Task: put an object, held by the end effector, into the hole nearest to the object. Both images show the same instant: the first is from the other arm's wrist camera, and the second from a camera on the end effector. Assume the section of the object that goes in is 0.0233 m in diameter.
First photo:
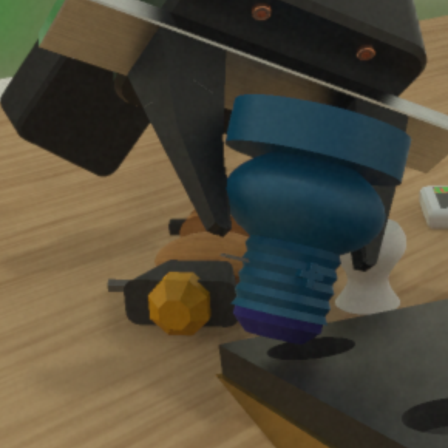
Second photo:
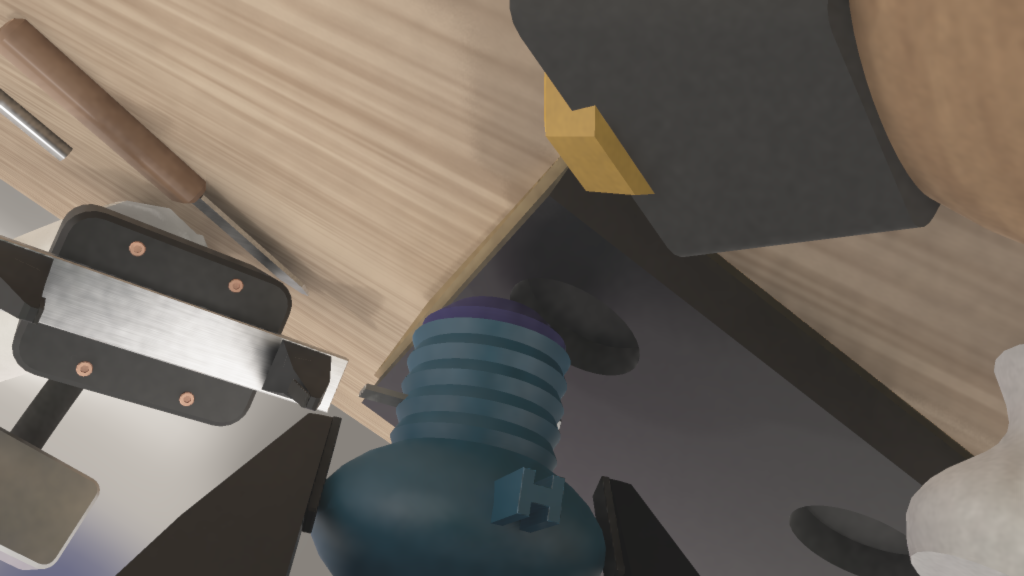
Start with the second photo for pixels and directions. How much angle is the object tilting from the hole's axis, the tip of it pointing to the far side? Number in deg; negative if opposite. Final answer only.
-1
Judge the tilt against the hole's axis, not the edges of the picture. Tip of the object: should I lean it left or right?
Right.
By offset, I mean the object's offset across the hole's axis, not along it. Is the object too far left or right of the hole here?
left
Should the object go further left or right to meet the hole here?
right
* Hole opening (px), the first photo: (310, 348)
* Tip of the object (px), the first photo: (274, 337)
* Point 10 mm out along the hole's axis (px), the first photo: (306, 311)
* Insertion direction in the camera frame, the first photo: [0.11, 0.97, 0.20]
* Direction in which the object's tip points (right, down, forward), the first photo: [-0.22, 0.97, 0.03]
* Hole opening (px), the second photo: (572, 328)
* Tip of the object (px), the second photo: (497, 318)
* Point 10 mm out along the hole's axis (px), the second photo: (544, 375)
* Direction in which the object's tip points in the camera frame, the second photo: [0.15, -0.88, 0.45]
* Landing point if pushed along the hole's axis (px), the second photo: (513, 294)
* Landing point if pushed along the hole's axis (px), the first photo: (276, 358)
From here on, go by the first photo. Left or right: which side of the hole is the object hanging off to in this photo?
left
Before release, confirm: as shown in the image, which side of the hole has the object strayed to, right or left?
Left
